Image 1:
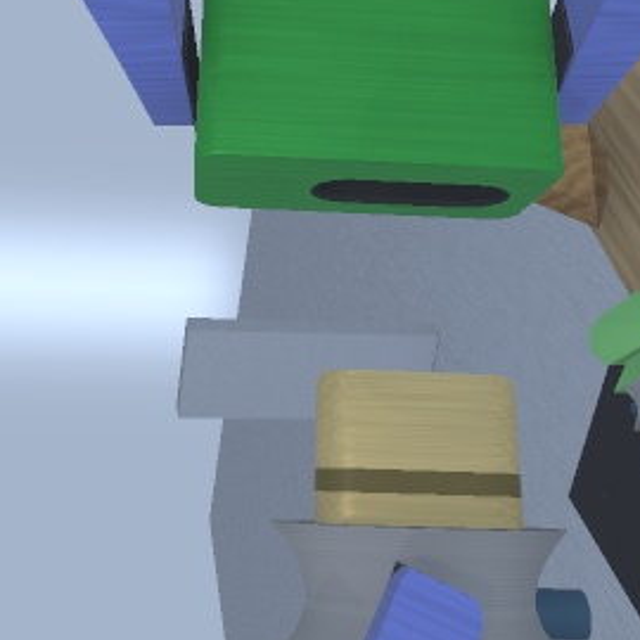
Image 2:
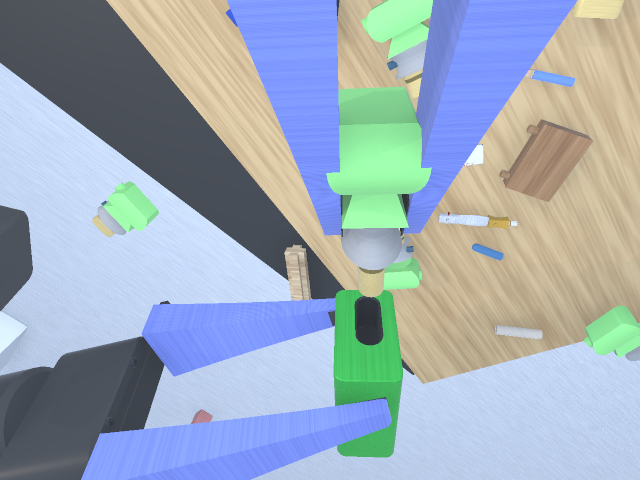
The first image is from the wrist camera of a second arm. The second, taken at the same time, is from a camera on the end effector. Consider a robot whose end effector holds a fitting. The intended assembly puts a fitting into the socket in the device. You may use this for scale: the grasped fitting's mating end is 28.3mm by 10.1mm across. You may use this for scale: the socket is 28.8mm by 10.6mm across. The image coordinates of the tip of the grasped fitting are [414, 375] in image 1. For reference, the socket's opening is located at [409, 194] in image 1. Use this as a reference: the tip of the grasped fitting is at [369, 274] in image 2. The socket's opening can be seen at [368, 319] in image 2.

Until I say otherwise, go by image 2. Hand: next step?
It's lined up and straight, so push it straight in.
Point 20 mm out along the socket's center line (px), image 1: [413, 326]
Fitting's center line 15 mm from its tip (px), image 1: [417, 488]
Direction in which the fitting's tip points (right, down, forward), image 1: [0.03, -0.93, 0.36]
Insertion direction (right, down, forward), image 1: [0.03, -0.93, 0.35]
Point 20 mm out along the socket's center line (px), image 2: [369, 286]
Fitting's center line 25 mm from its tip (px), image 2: [371, 225]
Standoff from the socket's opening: 26.9 mm
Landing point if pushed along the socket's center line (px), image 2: [368, 319]
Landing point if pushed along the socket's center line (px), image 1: [410, 194]
